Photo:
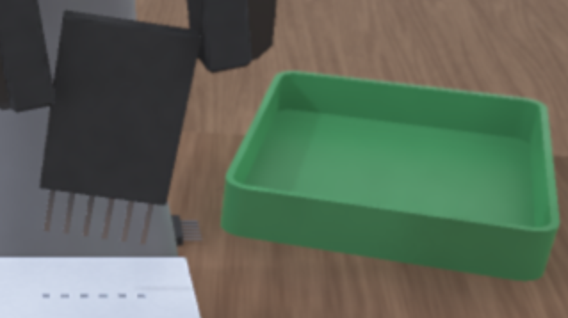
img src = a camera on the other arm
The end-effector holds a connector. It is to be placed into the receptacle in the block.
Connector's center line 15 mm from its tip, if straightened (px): [97, 124]
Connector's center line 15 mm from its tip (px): [114, 126]
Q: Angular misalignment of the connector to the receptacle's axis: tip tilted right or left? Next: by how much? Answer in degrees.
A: 8.0° left
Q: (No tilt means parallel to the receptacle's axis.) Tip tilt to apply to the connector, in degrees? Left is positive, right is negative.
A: -8.0°
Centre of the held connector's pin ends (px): [94, 236]
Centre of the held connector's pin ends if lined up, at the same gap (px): [94, 242]
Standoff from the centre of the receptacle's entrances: 7.6 mm
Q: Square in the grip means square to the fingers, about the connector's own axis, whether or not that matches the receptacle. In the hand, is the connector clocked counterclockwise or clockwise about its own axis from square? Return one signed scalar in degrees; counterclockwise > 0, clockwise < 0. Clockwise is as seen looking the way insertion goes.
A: -5.8
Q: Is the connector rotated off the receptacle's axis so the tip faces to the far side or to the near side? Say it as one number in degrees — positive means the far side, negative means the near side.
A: 0.0
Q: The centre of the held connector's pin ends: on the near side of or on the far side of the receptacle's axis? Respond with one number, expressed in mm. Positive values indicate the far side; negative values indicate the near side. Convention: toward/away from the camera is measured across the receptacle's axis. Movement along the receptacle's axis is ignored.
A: 2.0
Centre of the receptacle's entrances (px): [93, 295]
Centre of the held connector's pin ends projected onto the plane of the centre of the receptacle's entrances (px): [93, 288]
